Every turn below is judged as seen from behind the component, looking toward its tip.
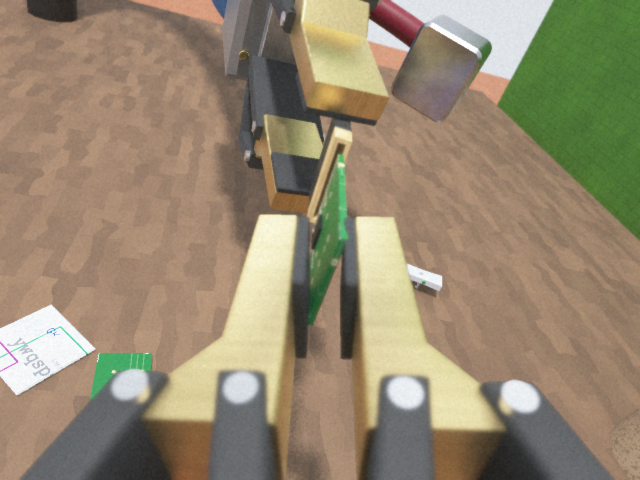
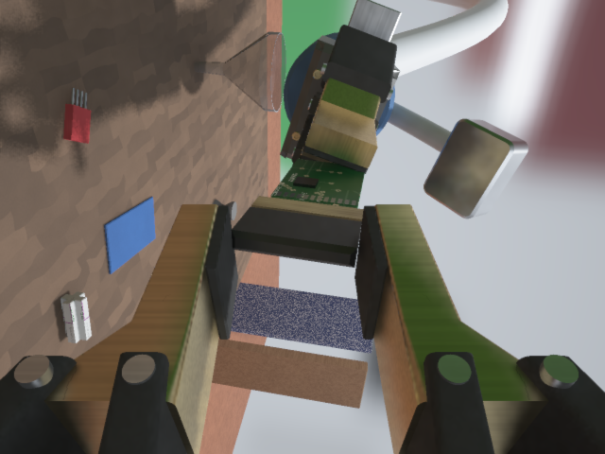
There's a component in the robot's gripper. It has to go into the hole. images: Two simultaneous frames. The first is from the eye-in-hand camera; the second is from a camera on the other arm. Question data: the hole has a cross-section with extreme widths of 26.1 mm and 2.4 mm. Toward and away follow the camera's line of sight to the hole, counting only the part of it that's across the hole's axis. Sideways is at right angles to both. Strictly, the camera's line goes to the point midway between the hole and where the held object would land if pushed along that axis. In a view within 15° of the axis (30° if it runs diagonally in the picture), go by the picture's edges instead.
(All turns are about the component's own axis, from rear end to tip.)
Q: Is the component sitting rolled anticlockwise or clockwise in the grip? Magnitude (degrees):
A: Clockwise, 16°

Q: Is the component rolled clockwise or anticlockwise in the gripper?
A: Clockwise
